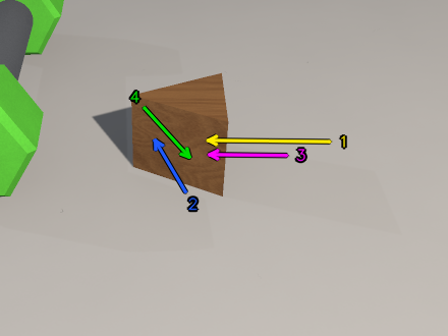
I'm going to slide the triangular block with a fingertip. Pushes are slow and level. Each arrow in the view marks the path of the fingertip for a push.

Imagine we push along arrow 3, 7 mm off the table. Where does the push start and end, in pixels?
From (286, 155) to (209, 154)

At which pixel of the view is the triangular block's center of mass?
(192, 133)

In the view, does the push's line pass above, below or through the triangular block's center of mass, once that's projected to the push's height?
Through it

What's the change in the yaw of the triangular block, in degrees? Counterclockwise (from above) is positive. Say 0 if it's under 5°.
0
